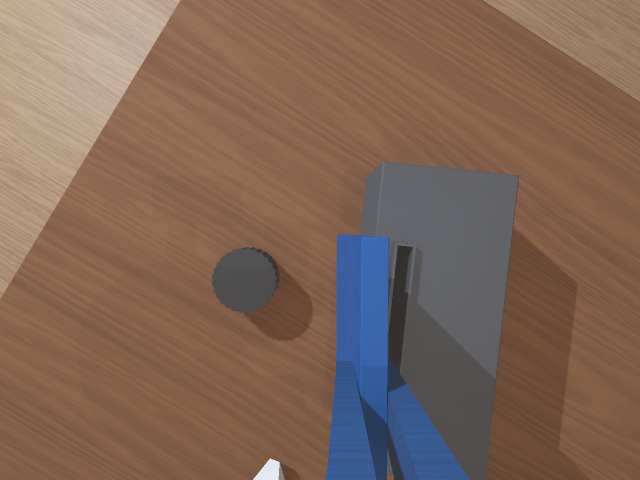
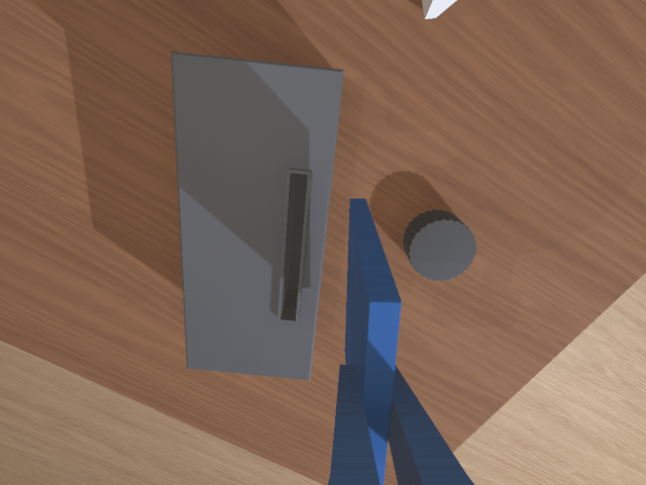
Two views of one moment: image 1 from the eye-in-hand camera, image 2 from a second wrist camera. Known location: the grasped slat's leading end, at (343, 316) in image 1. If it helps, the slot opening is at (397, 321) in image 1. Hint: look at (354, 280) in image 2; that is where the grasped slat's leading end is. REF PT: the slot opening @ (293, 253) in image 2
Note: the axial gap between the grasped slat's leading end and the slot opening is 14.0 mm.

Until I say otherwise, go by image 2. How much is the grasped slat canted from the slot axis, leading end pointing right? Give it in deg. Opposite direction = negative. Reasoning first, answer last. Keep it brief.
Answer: Leading end at (354, 280)
50 mm back along its center line: (365, 367)
If it were straight, that would be at (365, 367)
The difference has a component of 0.0 px left
At about 3.7 px/mm, that's 0.0 / 3.7 = 0.0 mm
Its tail end leans asin(0.0 / 50) = 0° that way
Answer: 0
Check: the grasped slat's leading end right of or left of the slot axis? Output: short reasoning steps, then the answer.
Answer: Leading end at (354, 280), slot at (293, 253)
Gap along the axis ≈ 14.0 mm
Pushed straight in, it lands at (352, 266)
Its miss has a component of 60.1 px right
Scale that way ≈ 2.31 px/mm
Offset = 60.1 / 2.31 = 26.0 mm
Answer: right
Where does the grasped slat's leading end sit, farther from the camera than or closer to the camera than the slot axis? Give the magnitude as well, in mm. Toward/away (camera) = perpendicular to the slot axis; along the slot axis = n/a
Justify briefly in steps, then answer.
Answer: Image 2: leading end at (354, 280), slot at (293, 253)
Image 1: leading end at (343, 316), slot at (397, 321)
Let g be the gap along the axis, d the offset away from image 2's camera, and s the offset to the right in image 2
s ≈ 26.1 mm
In image 2 it looks 4.8 mm out along the axis: 0.41 g + 0.89 d - 0.19 s = 4.8
In image 1 it looks -16.1 mm out along the axis: 0.33 g - 0.65 d - 0.68 s = -16.1
Solving: g = 13.9 mm, d = 4.5 mm
Answer: farther, 4.5 mm
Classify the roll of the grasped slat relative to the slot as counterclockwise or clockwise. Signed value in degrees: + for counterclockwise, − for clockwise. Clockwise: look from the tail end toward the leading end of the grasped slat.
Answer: 5
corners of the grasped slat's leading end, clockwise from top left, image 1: (336, 234), (350, 234), (349, 397), (335, 397)
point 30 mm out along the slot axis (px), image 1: (417, 341)
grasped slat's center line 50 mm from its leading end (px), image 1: (359, 359)
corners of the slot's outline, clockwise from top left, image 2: (290, 172), (307, 174), (295, 321), (280, 319)
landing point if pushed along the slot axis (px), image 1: (340, 308)
